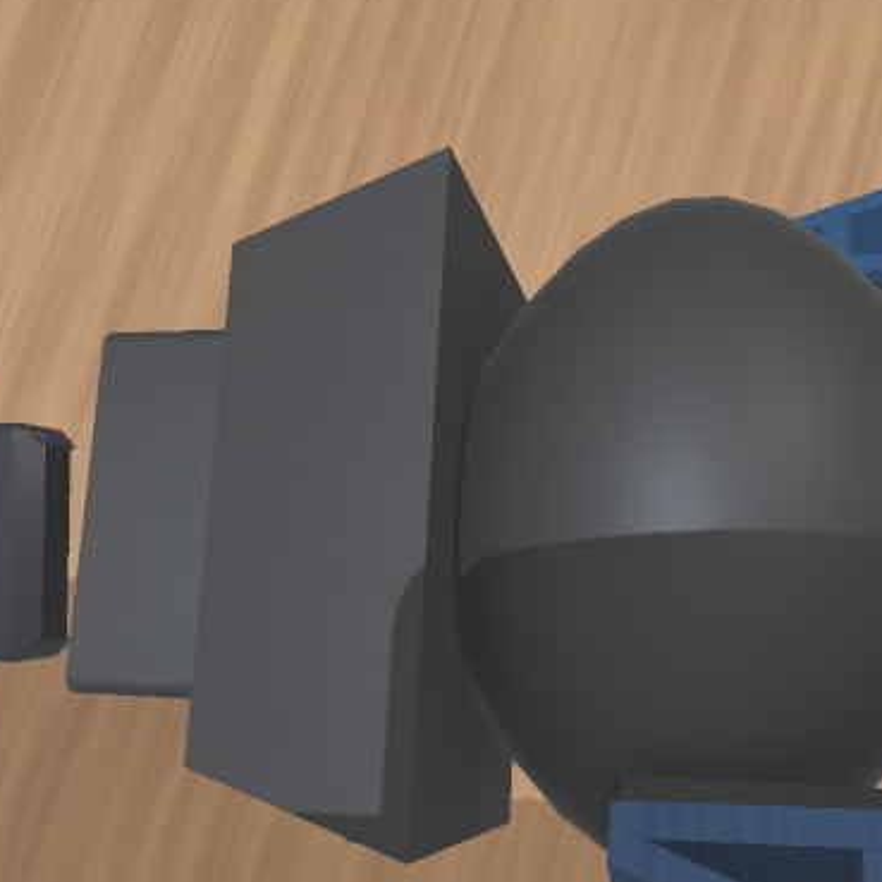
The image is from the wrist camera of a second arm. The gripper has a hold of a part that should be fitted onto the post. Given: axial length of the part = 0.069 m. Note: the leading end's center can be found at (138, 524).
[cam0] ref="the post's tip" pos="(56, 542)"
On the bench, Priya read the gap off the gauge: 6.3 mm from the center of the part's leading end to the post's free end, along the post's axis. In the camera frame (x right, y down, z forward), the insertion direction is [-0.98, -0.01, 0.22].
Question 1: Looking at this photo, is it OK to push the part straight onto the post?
No. Roll the part 9° anticlockwise, as seen from its back end. Move the part 1.8 mm toward the bottom of the picture and 3.2 mm toward the viewer. Then guide it straight on.

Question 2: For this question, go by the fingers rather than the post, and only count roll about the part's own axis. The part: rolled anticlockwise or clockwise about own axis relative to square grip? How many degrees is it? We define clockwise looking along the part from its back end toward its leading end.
31° anticlockwise

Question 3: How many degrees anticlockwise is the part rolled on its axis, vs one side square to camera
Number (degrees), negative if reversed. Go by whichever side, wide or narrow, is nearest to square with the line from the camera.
-10
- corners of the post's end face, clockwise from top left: (39, 433), (76, 439), (72, 646), (34, 652)
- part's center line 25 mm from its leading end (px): (394, 526)
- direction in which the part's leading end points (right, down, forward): [-0.98, -0.01, 0.22]
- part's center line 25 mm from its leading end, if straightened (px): (394, 526)
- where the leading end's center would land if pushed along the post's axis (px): (77, 523)
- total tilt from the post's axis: 0°
